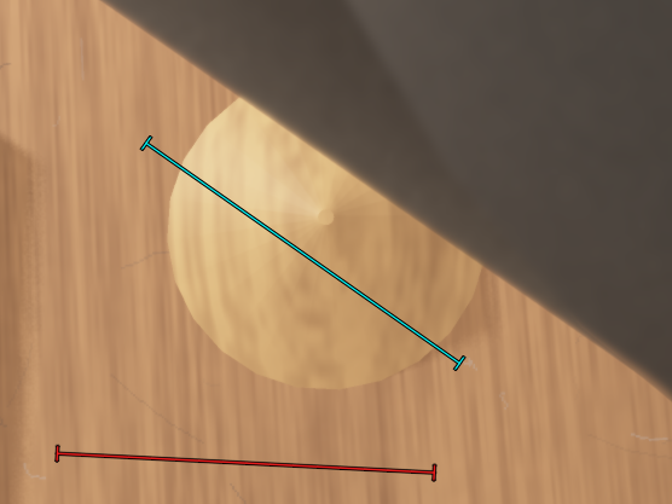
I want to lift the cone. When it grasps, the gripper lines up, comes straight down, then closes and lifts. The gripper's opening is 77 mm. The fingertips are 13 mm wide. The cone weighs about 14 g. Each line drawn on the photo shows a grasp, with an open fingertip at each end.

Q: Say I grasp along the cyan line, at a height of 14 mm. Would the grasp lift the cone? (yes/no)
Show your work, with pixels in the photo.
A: Open fingertips: (146, 143) and (459, 363)
Way in: clear.
The fingers overlap it by 5 mm from their tips.
They meet a corner or a slope.
That's too steep for friction to hold.
Answer: no
